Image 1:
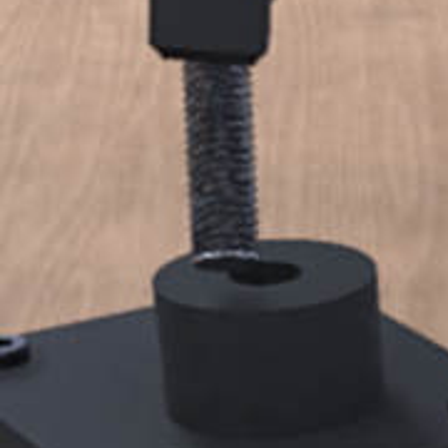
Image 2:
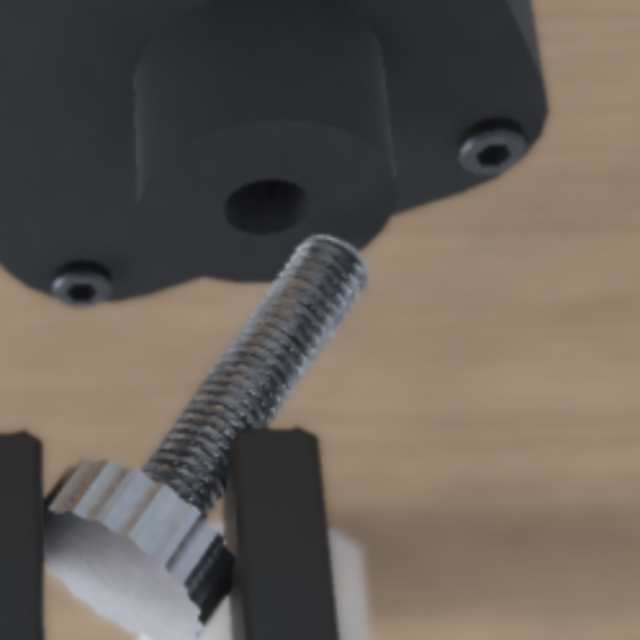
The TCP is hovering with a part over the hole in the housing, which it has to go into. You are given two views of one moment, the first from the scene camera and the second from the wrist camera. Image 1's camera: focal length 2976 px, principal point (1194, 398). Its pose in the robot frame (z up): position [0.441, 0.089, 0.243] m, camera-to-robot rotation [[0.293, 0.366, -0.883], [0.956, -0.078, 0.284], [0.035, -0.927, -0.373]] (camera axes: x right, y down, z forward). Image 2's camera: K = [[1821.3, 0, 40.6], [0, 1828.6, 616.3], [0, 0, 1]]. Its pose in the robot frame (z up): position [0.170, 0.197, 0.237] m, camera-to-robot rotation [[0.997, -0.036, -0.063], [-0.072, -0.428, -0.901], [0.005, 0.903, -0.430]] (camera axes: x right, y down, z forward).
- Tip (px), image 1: (226, 264)
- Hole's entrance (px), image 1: (265, 273)
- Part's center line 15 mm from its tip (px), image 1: (218, 98)
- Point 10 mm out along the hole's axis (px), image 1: (256, 165)
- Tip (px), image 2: (336, 261)
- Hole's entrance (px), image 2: (266, 207)
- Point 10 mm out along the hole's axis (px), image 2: (275, 319)
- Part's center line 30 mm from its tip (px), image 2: (126, 561)
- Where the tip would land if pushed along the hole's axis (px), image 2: (334, 230)
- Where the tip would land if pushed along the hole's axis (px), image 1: (229, 295)
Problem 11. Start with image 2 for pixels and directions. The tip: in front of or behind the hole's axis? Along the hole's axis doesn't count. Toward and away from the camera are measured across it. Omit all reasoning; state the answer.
Behind
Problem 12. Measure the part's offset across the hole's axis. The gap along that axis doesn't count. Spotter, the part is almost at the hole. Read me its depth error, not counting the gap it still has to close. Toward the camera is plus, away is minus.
-4 mm
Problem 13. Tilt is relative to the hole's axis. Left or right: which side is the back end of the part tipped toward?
Left
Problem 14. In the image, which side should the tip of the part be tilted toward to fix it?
Left
